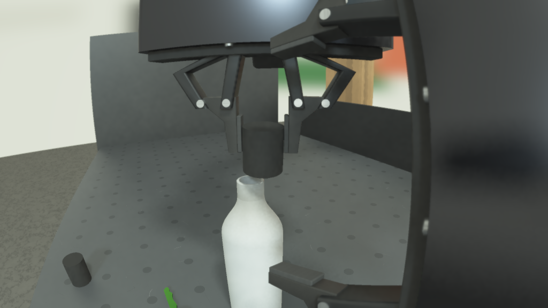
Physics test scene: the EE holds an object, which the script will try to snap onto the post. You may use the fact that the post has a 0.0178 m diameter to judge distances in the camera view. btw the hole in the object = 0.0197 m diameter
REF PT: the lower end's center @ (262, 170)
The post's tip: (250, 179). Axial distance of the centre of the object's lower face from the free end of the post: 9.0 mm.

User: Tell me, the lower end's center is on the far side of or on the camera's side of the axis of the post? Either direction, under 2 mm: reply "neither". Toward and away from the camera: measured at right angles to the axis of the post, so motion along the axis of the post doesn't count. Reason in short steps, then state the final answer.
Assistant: Lower end at (262, 170), post at (250, 179)
Gap along the axis ≈ 9.0 mm
Pushed straight on, it lands at (263, 183)
Its miss has a component of 4.1 px towards the camera
Scale that way ≈ 0.59 px/mm
Offset = 4.1 / 0.59 = 6.9 mm
Final answer: Camera's side
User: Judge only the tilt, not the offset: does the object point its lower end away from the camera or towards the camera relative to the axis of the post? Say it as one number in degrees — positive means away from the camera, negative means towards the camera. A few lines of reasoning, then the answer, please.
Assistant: If it were straight, the object would be seen about 71° from end-on
It's seen about 66° from end-on
Its back end leans 71 - 66 = 5° towards the camera, so its lower end points away from the camera
Final answer: 5
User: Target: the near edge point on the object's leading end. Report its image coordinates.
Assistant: (263, 178)
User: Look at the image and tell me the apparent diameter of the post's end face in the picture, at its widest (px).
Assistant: 27
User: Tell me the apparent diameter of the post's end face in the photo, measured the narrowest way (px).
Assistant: 10
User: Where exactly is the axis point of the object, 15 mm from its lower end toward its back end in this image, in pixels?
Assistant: (263, 146)
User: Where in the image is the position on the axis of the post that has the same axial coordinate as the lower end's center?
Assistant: (249, 166)
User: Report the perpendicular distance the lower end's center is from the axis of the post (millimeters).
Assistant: 10.7
